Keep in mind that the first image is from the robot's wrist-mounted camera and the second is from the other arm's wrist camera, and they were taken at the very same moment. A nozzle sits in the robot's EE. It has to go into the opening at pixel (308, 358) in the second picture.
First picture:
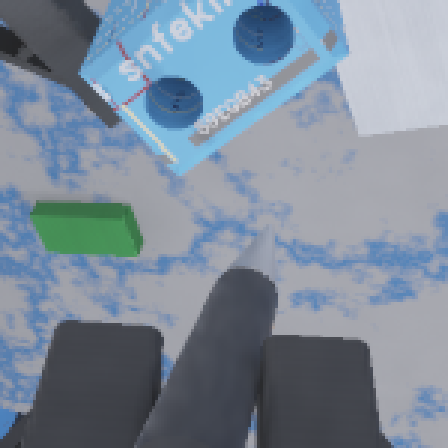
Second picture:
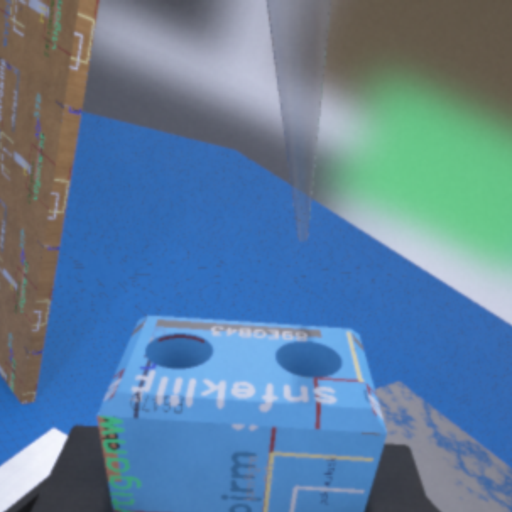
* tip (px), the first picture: (269, 229)
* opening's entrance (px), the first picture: (174, 103)
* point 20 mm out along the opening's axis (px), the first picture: (162, 165)
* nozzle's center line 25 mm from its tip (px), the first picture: (254, 270)
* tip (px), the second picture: (302, 238)
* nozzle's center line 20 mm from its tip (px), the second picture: (300, 114)
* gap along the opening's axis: 8.5 mm
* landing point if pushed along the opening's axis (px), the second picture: (297, 285)
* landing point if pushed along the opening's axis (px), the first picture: (268, 201)
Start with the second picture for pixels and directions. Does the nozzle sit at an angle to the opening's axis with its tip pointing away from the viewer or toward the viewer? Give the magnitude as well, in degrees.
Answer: 19.8° away
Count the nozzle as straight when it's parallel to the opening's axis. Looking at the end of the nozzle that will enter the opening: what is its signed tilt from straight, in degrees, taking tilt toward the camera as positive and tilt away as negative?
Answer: -19.8°
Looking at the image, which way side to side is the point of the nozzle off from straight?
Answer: Right
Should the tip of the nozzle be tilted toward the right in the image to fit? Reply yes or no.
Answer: no
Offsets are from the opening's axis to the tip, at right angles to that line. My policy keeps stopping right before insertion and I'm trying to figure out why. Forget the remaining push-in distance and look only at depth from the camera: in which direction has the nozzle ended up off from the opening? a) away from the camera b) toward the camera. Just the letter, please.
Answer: a
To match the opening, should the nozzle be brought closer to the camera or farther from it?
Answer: Closer
